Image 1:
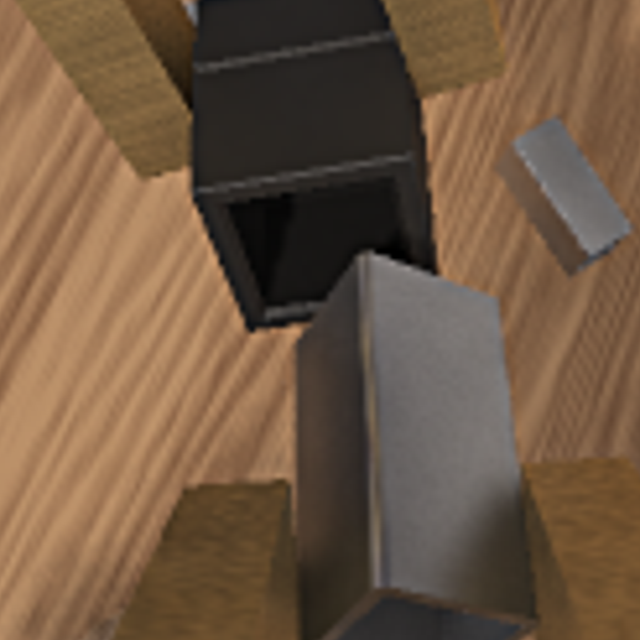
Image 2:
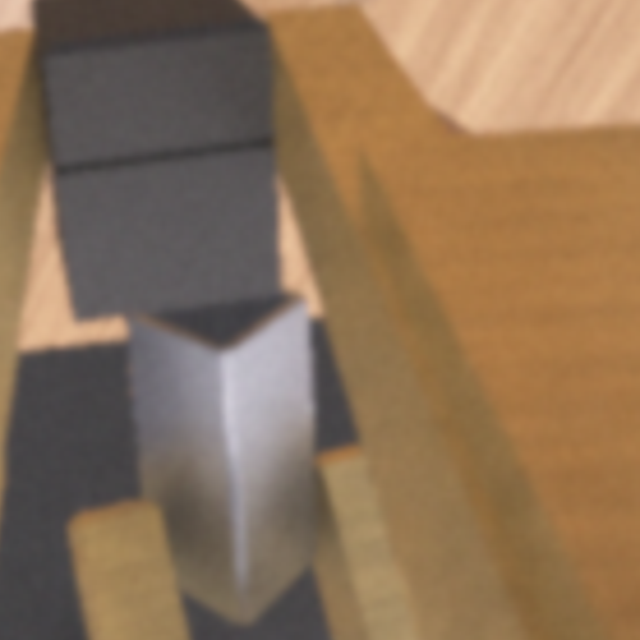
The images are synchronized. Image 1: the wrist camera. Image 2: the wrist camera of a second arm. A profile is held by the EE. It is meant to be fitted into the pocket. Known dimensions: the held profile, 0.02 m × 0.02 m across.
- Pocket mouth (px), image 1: (323, 252)
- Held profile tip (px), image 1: (394, 325)
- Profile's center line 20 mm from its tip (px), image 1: (403, 454)
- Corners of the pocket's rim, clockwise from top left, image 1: (225, 208), (388, 182), (412, 292), (266, 314)
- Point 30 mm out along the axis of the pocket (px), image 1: (330, 446)
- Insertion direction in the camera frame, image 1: [-0.05, -0.88, 0.48]
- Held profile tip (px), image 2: (215, 304)
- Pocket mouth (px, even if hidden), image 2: (160, 260)
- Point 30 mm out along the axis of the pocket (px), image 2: (174, 439)
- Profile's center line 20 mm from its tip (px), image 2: (223, 422)
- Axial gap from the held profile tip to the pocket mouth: 10.6 mm
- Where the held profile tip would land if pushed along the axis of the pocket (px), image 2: (211, 240)
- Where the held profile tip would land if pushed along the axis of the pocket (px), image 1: (390, 262)
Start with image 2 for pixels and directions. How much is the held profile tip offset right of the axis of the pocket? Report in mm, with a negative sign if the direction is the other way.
7.4
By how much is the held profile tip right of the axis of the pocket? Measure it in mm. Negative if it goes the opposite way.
7.4
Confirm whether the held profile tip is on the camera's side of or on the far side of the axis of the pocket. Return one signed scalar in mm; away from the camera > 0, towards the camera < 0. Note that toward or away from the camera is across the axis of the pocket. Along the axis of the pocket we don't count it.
5.0
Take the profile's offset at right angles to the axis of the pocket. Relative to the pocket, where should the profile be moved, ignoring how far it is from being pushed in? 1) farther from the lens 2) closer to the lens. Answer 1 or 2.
2
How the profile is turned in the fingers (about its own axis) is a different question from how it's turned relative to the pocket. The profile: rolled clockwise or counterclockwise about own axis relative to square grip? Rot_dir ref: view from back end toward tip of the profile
Clockwise
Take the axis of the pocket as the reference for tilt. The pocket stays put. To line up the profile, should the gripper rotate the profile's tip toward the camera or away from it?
Rotate the tip 2° toward the camera.
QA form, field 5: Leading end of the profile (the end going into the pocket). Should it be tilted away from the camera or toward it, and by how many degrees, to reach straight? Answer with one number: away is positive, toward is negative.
-2°
